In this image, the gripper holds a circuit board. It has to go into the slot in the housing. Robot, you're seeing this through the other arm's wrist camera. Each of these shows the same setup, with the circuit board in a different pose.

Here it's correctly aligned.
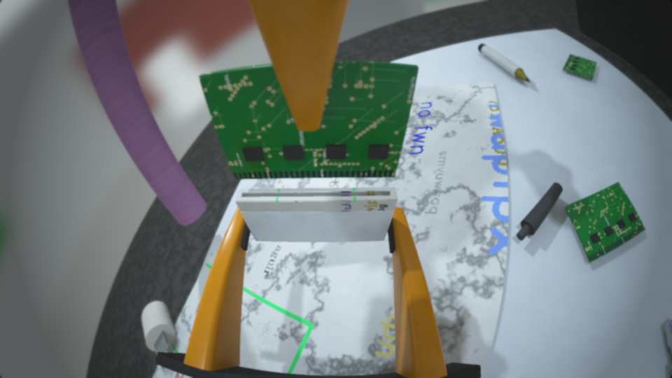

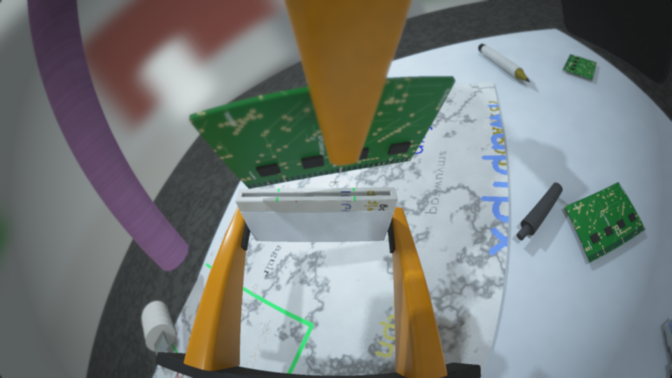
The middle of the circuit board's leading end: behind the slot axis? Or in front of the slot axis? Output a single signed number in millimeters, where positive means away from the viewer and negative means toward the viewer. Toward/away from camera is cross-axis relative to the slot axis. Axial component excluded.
-0.8
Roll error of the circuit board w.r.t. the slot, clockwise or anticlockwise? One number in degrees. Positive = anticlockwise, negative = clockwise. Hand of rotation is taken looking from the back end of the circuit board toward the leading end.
+10
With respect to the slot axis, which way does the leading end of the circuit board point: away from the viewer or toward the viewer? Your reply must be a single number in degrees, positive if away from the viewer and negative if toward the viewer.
+21
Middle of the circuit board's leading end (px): [330, 172]
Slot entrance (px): [314, 194]
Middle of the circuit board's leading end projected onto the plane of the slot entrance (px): [331, 194]
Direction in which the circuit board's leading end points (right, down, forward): [0.00, 0.35, 0.94]
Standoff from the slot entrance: 12.2 mm

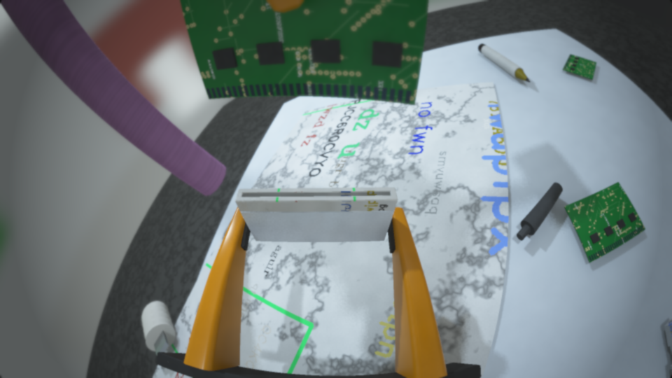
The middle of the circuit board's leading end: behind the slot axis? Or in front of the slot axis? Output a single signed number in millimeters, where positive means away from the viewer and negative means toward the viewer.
-2.1
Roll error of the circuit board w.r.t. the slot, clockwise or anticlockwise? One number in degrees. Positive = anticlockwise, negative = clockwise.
-12
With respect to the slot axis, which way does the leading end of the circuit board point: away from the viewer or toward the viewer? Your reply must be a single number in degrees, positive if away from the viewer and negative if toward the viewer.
0
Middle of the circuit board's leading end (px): [298, 95]
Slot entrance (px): [314, 194]
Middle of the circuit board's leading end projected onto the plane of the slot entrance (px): [310, 198]
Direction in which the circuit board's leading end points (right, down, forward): [0.04, 0.65, 0.76]
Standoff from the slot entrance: 43.9 mm

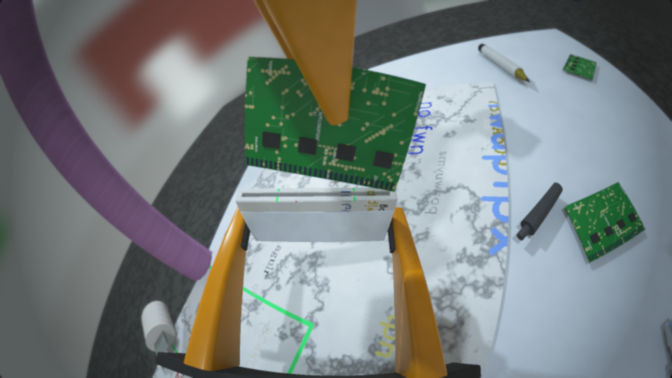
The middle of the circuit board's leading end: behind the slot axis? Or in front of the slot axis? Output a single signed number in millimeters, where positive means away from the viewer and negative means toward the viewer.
+3.4
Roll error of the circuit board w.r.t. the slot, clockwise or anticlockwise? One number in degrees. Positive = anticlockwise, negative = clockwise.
-8
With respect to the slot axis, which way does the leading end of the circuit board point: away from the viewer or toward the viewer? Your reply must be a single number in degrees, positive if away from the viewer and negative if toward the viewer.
-15
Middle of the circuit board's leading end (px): [318, 177]
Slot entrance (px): [314, 194]
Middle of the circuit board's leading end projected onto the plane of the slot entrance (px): [319, 187]
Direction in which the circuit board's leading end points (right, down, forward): [-0.15, 0.83, 0.53]
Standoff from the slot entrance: 5.8 mm

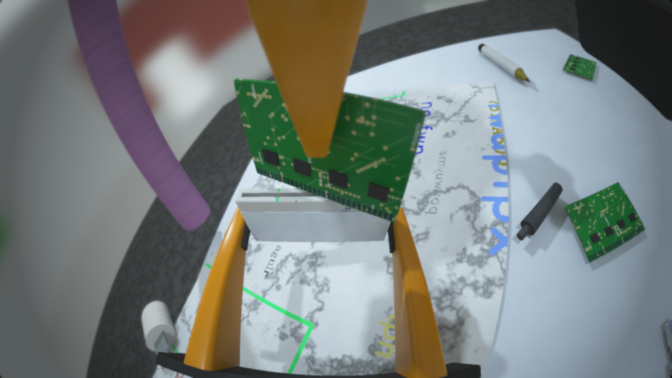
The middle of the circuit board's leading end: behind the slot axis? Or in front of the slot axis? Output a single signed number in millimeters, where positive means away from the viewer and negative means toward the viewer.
-2.7
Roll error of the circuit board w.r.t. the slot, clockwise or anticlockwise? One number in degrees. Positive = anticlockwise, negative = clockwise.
-26
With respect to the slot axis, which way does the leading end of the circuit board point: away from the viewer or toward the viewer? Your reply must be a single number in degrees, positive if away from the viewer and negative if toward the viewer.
-2
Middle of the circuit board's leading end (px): [319, 194]
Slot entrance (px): [314, 194]
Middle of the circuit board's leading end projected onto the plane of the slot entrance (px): [319, 198]
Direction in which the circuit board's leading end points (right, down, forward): [0.00, 0.69, 0.72]
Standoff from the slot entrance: 2.5 mm

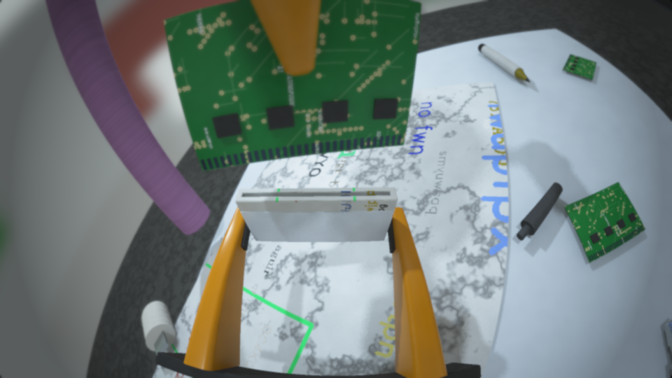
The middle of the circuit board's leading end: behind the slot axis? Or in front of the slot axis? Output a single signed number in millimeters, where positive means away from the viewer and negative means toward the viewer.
-9.3
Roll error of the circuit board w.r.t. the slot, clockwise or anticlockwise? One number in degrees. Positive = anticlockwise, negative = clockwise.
+11
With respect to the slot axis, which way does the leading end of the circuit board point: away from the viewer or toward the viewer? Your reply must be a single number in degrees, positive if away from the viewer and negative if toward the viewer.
-8
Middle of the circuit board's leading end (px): [305, 154]
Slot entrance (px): [314, 194]
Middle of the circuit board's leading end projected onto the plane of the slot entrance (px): [312, 213]
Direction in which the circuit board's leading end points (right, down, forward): [0.00, 0.76, 0.65]
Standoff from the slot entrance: 28.5 mm

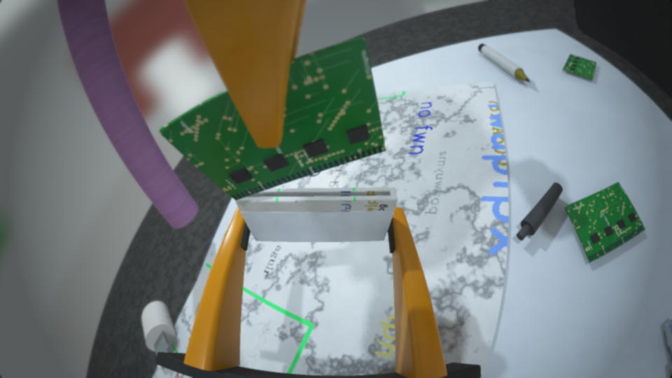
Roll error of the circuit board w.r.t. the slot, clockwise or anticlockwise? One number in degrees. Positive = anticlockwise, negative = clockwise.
+9
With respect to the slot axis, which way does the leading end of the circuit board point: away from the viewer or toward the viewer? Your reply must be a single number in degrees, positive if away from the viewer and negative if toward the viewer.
+8
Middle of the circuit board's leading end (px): [305, 175]
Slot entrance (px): [314, 194]
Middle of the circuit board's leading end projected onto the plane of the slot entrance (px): [307, 194]
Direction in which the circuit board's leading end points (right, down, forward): [0.26, 0.49, 0.83]
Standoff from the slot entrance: 10.7 mm
